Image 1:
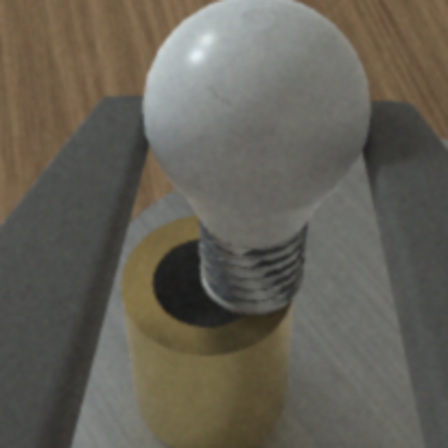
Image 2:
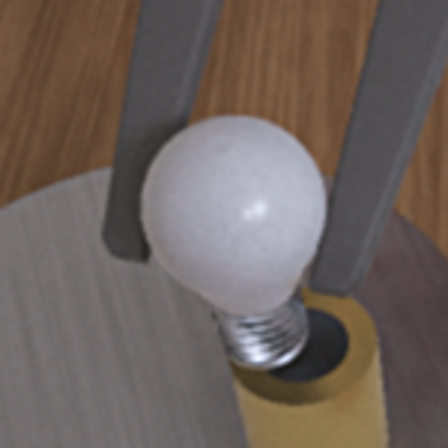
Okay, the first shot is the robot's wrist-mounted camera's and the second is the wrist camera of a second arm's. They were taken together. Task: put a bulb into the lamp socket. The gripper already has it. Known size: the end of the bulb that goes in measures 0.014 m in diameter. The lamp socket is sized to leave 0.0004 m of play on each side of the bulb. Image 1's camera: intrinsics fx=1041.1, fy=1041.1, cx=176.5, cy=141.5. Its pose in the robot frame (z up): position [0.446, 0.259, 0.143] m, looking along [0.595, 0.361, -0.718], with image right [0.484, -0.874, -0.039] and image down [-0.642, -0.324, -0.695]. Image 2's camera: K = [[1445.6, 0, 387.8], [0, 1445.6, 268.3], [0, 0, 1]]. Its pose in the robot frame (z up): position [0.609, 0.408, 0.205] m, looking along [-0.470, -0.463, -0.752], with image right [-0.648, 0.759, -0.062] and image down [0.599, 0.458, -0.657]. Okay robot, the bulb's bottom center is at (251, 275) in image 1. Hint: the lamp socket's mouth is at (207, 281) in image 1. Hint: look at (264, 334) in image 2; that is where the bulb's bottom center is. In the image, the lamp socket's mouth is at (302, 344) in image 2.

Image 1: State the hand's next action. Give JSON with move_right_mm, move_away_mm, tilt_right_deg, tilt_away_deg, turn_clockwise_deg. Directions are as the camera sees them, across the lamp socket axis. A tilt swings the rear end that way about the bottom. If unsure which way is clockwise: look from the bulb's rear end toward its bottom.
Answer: {"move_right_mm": -5.9, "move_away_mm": -0.1, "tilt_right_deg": 0, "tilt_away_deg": -2, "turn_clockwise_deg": 0}
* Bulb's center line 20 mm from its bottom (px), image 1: (254, 169)
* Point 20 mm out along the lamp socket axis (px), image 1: (204, 181)
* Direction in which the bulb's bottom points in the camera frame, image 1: [0.03, 0.72, 0.69]
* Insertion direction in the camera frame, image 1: [0.04, 0.70, 0.72]
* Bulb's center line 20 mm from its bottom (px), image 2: (245, 252)
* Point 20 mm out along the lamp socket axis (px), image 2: (287, 259)
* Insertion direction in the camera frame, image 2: [0.06, 0.66, 0.75]
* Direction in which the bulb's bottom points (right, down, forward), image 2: [0.07, 0.63, 0.77]
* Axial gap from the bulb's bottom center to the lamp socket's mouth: 1 mm
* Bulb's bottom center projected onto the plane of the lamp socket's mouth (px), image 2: (265, 339)
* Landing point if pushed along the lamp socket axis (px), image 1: (251, 280)

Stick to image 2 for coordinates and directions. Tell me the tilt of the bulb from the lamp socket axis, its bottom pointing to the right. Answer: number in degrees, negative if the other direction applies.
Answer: 1
